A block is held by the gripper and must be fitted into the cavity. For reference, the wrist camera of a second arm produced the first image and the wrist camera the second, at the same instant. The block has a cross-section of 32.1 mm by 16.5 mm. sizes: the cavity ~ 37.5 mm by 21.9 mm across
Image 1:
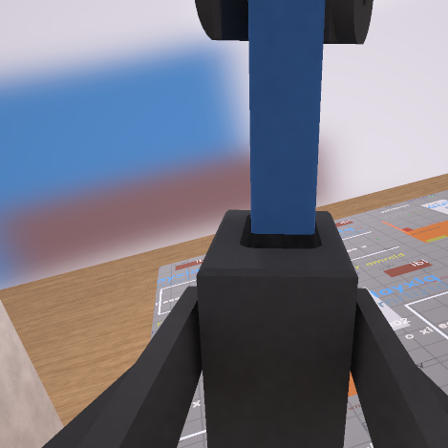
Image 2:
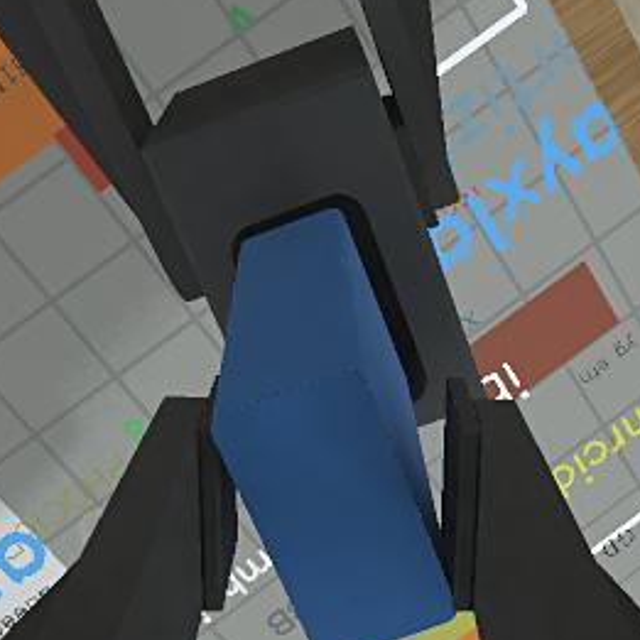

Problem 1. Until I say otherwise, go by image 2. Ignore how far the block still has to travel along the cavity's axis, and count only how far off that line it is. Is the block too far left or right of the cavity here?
left

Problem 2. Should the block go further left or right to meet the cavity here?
right

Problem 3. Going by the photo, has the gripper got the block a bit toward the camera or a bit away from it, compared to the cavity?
A bit toward the camera, 1 mm.

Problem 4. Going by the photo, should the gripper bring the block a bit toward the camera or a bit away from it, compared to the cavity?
A bit away from the camera, 1 mm.

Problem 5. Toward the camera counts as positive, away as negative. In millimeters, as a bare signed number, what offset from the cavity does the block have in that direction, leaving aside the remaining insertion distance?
1

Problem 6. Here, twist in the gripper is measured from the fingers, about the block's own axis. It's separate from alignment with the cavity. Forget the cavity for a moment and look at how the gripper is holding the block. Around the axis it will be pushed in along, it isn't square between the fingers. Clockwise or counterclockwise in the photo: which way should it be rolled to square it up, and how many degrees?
clockwise, 21 degrees

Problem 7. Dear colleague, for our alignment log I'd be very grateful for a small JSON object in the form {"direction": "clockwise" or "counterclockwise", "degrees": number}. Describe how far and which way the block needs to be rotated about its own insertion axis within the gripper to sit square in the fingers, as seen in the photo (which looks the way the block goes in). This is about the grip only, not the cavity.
{"direction": "clockwise", "degrees": 21}

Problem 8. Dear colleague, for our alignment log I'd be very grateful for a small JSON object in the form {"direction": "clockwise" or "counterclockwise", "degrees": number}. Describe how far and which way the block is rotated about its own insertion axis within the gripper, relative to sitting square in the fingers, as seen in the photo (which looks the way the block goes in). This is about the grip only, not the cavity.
{"direction": "counterclockwise", "degrees": 21}
